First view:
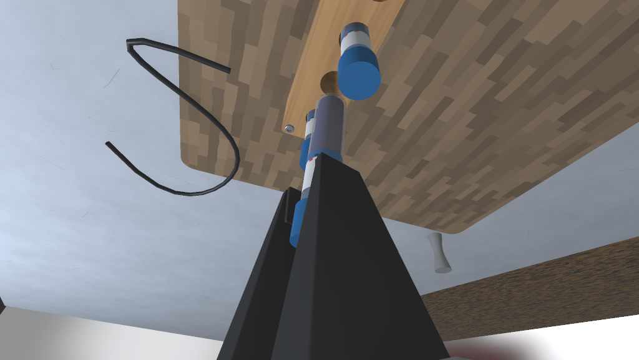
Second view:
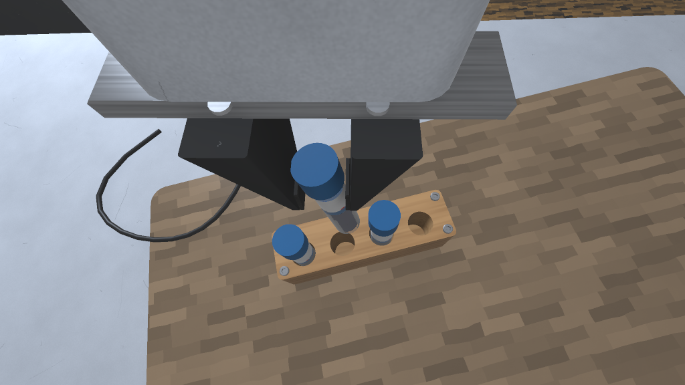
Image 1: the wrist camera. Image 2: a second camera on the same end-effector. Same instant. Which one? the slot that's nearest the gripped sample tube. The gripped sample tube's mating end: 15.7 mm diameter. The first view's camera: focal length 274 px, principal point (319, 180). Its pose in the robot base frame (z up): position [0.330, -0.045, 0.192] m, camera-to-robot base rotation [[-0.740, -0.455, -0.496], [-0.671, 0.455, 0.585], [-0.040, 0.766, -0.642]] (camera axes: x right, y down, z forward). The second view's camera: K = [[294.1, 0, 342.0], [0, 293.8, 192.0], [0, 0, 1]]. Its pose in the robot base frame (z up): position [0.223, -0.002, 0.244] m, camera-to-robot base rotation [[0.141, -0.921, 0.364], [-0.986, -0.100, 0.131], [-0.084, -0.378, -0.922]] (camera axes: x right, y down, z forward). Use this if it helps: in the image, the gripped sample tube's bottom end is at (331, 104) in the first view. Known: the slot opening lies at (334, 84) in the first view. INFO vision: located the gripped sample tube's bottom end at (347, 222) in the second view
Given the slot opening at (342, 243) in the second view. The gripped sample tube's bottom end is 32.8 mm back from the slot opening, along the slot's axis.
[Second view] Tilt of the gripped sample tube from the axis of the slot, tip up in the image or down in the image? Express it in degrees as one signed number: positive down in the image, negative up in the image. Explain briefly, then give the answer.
Tip at (347, 222)
50 mm back along its center line: (329, 191)
If it were straight, that would be at (340, 191)
The difference has a component of 0.6 px up in the image
At about 1.99 px/mm, that's 0.6 / 1.99 = 0.3 mm
Its tail end leans asin(0.3 / 50) = 0° that way
Answer: 0
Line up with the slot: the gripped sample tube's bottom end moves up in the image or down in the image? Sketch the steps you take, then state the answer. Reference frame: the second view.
Tip at (347, 222), slot at (342, 243)
Gap along the axis ≈ 32.8 mm
Pushed straight in, it lands at (350, 235)
Its miss has a component of 8.3 px up in the image
Scale that way ≈ 1.37 px/mm
Offset = 8.3 / 1.37 = 6.1 mm
Answer: down
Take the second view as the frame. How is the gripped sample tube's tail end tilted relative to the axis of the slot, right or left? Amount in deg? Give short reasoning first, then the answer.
Tip at (347, 222)
50 mm back along its center line: (329, 191)
If it were straight, that would be at (340, 191)
The difference has a component of 10.6 px left
At about 2.15 px/mm, that's 10.6 / 2.15 = 4.9 mm
Its tail end leans asin(4.9 / 50) = 6° that way, so its tip points right
Answer: left, 6°
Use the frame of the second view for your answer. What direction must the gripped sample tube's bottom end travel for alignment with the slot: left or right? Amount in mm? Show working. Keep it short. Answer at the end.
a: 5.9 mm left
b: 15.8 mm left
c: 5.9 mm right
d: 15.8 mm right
Tip at (347, 222), slot at (342, 243)
Gap along the axis ≈ 32.8 mm
Pushed straight in, it lands at (350, 235)
Its miss has a component of 8.2 px right
Scale that way ≈ 1.39 px/mm
Offset = 8.2 / 1.39 = 5.9 mm
Answer: a
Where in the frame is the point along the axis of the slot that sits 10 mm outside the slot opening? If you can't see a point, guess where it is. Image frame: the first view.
(334, 93)
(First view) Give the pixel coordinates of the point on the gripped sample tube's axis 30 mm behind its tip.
(326, 146)
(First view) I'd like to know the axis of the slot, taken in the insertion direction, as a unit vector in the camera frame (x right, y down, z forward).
[0.04, -0.77, 0.64]
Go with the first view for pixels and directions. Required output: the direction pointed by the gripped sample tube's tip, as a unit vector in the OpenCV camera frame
[0.10, -0.81, 0.58]
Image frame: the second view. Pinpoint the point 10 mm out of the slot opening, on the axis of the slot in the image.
(341, 240)
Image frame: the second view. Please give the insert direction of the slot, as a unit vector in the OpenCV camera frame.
[0.08, 0.38, 0.92]
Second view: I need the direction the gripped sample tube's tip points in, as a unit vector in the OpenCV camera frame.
[0.18, 0.38, 0.91]
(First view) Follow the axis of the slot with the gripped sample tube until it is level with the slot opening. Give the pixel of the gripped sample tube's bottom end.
(332, 71)
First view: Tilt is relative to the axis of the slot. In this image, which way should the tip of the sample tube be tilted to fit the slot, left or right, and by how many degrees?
Left, 4 degrees
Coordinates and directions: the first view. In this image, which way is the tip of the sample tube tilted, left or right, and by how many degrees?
Right, 4 degrees
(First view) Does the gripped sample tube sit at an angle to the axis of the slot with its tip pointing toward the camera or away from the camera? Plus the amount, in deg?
toward, 4°
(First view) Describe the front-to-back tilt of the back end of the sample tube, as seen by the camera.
Leaning away from the camera
